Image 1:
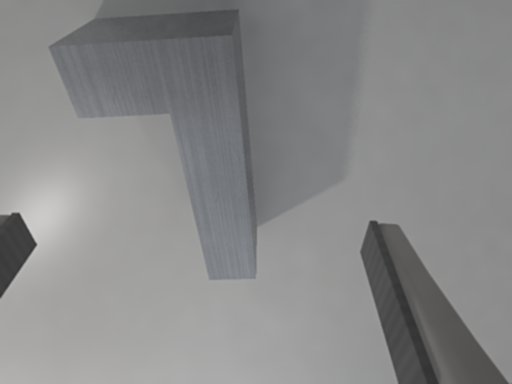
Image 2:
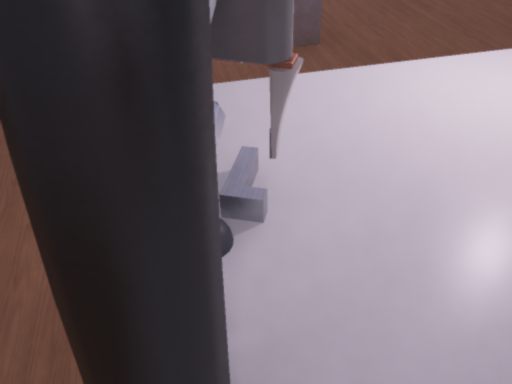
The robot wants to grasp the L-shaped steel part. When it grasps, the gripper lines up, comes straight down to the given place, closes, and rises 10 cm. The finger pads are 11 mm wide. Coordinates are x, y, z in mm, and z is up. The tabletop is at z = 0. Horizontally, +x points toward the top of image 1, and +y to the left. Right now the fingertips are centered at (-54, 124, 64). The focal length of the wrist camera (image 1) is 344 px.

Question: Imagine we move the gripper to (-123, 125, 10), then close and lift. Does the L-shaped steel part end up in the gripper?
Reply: No

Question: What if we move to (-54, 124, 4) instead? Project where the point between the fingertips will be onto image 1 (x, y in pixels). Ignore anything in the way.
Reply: (221, 115)
